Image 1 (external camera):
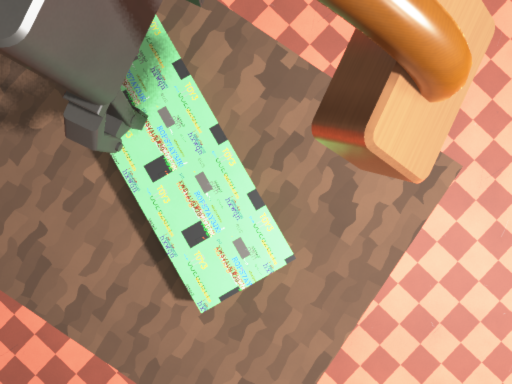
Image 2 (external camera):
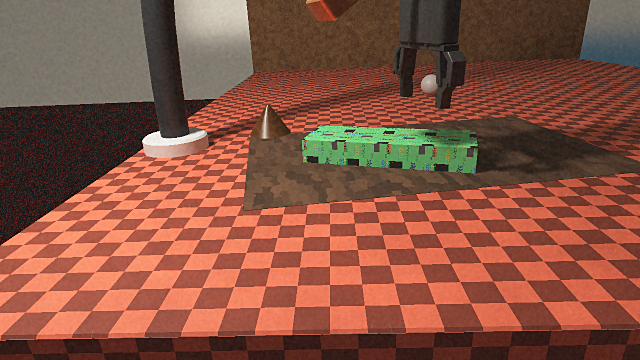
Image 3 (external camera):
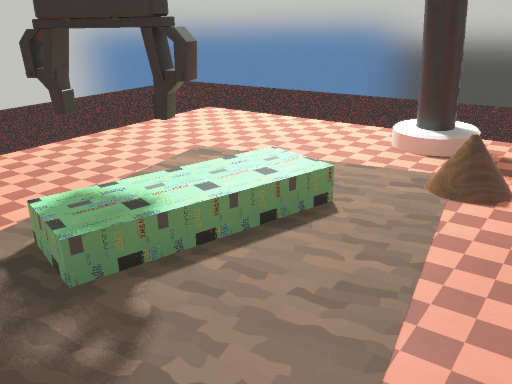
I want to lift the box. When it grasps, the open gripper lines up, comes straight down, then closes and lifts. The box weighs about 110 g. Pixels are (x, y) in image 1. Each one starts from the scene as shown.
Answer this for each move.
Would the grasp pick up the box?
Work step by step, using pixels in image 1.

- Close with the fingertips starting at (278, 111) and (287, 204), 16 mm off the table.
Way in: clear.
Between the pads: nothing. They close 9 mm to the side of it.
Answer: No

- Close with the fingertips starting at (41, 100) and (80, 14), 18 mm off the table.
Way in: clear.
The fingers overlap it by 11 mm from their tips.
They meet a corner or a slope.
That's too steep for friction to hold.
Answer: No
